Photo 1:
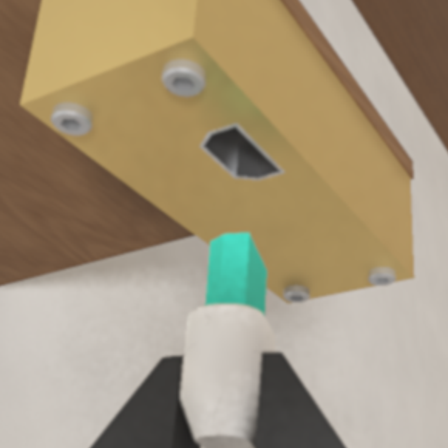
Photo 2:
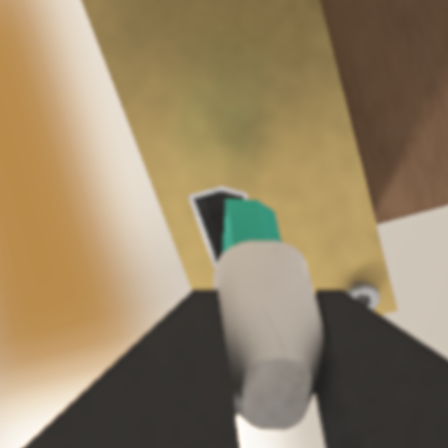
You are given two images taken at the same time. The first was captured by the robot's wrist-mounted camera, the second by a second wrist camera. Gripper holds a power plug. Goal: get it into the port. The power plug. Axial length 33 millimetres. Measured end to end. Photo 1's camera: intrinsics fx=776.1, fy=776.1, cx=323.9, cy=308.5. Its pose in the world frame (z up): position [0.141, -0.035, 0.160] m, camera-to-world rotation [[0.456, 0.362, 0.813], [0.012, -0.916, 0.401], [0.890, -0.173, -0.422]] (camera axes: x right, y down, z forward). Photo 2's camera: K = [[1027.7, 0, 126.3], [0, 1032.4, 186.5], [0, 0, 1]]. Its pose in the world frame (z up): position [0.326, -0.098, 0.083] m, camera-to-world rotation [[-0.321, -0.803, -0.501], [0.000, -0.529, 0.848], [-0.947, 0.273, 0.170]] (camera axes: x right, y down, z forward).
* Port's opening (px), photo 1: [239, 155]
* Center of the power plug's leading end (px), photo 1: [238, 252]
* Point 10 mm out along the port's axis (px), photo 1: [236, 207]
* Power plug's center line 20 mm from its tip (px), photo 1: [231, 363]
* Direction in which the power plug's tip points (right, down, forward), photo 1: [0.01, -0.92, 0.40]
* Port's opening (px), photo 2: [228, 226]
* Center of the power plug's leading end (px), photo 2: [248, 237]
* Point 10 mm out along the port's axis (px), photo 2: [233, 263]
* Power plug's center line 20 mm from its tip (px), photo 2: [263, 324]
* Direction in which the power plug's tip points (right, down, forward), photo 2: [0.00, -0.53, 0.85]
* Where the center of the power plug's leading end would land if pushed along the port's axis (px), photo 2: [239, 186]
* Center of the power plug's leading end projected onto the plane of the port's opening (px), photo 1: [242, 181]
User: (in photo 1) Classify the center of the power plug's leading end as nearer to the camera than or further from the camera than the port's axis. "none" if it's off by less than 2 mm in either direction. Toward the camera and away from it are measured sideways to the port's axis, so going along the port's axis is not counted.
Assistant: Further
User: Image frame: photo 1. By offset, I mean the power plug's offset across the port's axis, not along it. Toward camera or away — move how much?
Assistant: 7.8 mm toward the camera.
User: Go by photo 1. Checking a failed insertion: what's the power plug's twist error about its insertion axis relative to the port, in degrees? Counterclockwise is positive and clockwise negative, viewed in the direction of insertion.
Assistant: -19°
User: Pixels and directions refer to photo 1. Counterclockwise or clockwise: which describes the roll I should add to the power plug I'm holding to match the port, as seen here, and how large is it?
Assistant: Counterclockwise, 19°.
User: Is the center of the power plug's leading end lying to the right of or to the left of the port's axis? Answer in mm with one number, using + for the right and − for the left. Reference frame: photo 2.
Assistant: 2.8
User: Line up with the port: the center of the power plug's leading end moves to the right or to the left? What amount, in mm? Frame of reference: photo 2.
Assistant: 2.8 mm left
